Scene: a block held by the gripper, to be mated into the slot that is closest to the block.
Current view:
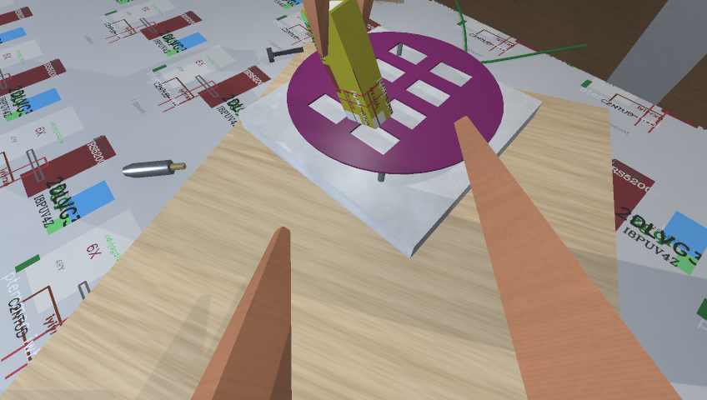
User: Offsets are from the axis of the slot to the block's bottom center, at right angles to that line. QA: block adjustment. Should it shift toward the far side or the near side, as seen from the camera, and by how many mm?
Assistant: Near side, 8.2 mm
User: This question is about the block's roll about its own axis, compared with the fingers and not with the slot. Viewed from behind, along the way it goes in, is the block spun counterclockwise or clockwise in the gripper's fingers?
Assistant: counterclockwise
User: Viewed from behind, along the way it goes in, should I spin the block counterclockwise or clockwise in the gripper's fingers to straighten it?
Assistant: clockwise
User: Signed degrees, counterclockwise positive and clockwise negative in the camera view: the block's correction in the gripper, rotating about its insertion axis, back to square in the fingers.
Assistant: -6°
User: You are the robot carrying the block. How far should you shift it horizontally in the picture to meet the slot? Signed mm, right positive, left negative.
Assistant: +4.1 mm
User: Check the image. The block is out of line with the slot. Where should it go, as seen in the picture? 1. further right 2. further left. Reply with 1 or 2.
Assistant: 1
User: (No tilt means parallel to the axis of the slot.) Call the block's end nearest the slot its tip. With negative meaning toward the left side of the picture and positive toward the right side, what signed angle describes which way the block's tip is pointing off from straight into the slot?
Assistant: +20°
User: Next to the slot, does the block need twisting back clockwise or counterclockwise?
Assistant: counterclockwise
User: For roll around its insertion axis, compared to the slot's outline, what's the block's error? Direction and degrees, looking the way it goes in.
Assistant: Clockwise 4°
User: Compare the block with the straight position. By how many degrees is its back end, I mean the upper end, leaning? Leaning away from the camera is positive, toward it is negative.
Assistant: +6°
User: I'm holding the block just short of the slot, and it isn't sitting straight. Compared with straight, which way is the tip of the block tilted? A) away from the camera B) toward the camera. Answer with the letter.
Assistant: B
